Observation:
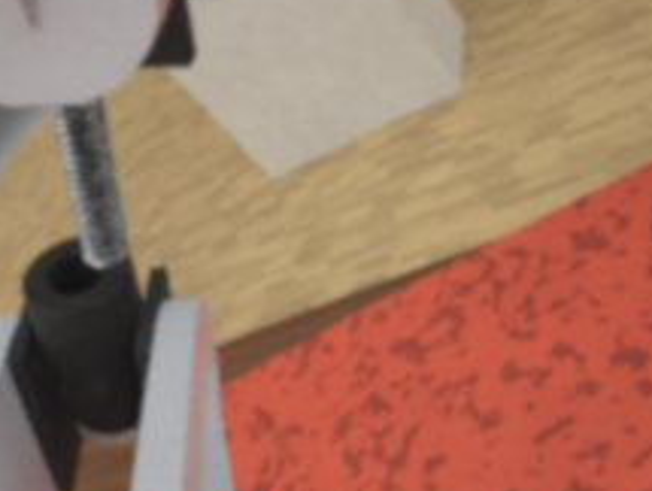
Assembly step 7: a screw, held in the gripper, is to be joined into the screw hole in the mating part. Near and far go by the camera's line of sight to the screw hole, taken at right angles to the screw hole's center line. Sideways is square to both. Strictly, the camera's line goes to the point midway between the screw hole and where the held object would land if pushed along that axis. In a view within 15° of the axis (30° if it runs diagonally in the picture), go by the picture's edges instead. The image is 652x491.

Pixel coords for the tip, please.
(107, 253)

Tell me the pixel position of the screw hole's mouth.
(75, 271)

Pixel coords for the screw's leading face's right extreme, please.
(130, 248)

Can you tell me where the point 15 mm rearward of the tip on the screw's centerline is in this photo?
(82, 125)

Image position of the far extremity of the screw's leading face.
(103, 242)

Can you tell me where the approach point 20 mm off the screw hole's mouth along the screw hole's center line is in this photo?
(27, 118)

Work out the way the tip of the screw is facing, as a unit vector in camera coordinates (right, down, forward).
[0.00, 0.67, 0.74]

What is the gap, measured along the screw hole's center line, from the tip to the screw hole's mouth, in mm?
2.9 mm

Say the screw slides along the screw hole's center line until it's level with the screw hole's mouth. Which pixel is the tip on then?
(113, 273)

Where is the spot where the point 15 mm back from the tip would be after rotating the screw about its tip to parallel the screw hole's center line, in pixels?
(75, 136)

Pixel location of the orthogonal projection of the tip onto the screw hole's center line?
(69, 251)

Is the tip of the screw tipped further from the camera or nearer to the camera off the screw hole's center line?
nearer

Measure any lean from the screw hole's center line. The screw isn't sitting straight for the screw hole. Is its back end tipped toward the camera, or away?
Away

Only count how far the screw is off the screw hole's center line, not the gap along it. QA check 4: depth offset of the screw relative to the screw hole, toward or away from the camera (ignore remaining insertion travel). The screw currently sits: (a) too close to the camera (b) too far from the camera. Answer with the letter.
a

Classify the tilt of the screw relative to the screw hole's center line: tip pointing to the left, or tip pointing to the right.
left

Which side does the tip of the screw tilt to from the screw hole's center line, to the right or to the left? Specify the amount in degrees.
left, 4°

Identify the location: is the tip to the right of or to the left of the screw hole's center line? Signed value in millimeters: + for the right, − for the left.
3.8

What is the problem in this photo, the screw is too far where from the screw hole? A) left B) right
B
